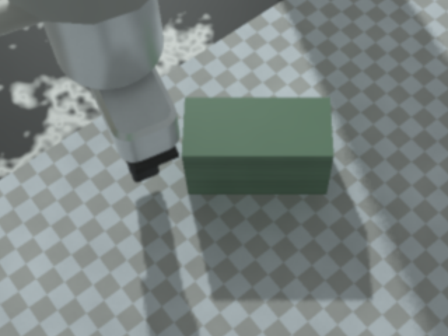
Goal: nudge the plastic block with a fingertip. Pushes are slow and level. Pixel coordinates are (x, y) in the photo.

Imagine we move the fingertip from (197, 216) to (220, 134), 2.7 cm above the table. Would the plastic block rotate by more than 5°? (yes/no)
yes

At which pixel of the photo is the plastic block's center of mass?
(257, 147)

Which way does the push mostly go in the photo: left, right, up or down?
up
